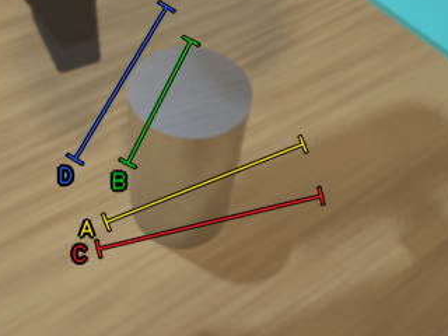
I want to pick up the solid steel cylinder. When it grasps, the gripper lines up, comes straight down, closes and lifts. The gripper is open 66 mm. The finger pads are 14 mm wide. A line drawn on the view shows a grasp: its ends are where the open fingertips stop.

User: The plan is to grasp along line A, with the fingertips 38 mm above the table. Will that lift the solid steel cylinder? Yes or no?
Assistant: Yes
